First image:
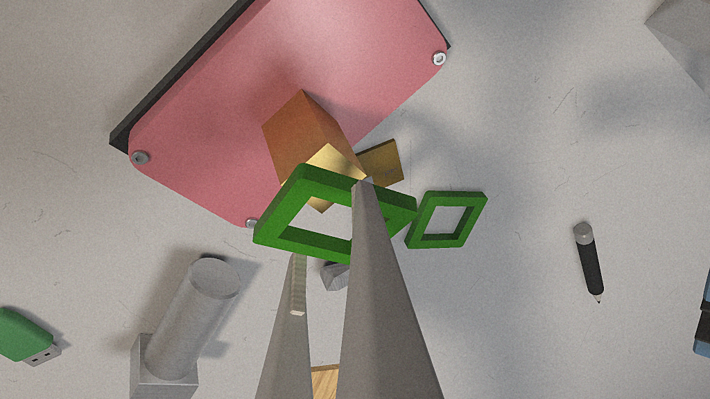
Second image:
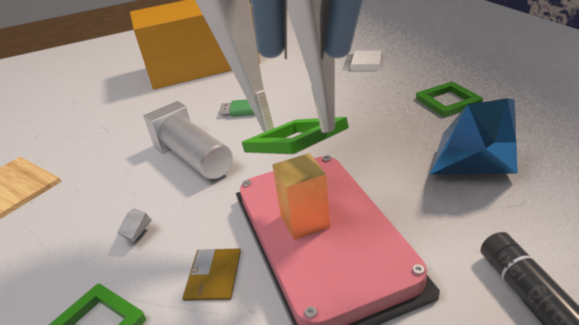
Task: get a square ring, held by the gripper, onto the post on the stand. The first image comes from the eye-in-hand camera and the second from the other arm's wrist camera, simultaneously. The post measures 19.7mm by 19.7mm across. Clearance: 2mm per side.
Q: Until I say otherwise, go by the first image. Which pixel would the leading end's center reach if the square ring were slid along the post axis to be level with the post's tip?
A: x=319, y=182

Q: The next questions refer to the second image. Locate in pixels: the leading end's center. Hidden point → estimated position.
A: x=296, y=140

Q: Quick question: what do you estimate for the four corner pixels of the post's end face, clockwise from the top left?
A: x=272, y=164, x=309, y=152, x=326, y=174, x=286, y=187

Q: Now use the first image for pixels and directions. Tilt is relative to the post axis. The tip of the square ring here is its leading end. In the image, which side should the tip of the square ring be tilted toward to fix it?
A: Left

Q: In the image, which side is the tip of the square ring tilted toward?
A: Right

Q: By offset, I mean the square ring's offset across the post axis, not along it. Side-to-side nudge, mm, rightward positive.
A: 1.8 mm

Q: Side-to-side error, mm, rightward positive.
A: -1.8 mm

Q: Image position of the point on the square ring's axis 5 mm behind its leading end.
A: x=332, y=227

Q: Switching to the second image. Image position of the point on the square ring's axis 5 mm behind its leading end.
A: x=293, y=129

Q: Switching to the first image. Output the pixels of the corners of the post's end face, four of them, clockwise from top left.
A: x=280, y=185, x=328, y=142, x=366, y=175, x=321, y=213

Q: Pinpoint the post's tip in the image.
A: x=324, y=180

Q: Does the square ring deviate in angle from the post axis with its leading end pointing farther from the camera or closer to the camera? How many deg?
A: closer, 10 degrees

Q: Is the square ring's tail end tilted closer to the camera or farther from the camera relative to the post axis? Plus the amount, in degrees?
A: farther, 10 degrees

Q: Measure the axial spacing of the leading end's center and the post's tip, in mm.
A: 15.0 mm

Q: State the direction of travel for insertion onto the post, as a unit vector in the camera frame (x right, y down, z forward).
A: [-0.31, -0.63, 0.71]

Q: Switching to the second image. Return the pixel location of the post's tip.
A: x=298, y=169

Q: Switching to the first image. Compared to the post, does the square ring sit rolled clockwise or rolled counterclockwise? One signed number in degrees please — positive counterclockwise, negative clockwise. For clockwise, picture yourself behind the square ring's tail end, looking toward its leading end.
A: 25

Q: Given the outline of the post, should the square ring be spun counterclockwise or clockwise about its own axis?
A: clockwise

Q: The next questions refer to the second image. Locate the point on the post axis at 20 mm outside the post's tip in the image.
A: x=294, y=133

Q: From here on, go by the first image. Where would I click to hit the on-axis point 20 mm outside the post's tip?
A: x=343, y=222

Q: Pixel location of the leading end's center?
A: x=332, y=213

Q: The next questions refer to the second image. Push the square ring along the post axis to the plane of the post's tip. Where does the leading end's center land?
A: x=299, y=166
